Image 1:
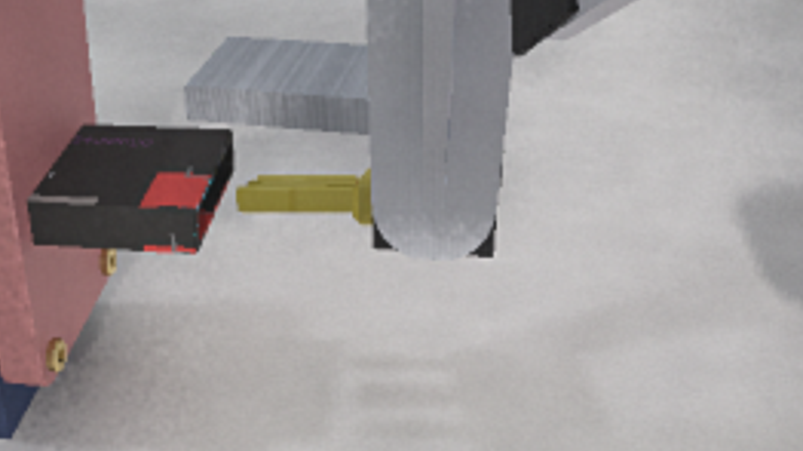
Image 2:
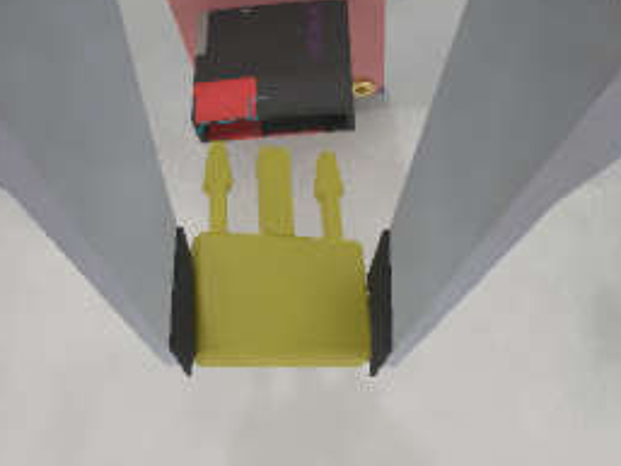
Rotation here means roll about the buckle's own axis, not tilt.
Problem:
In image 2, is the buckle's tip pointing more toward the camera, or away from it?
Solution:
Away
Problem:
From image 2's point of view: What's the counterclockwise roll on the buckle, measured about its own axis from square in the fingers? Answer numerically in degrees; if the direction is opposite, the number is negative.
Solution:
-15
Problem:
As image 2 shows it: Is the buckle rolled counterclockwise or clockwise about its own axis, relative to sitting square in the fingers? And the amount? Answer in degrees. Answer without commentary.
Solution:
Clockwise, 15 deg
